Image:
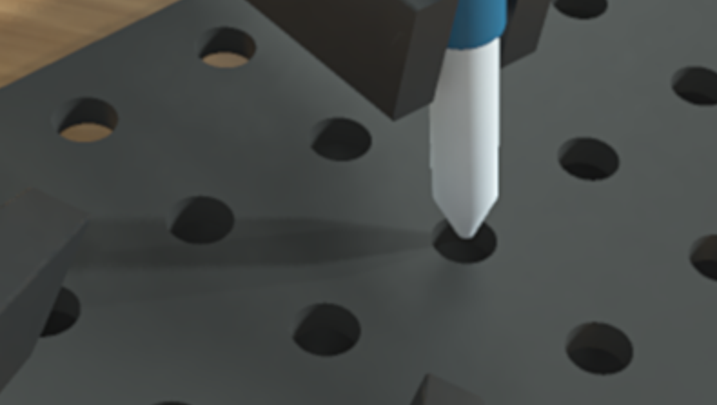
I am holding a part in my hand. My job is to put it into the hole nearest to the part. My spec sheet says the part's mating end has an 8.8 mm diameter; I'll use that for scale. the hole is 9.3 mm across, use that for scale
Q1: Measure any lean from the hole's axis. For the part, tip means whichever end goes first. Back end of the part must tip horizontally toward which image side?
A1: Right
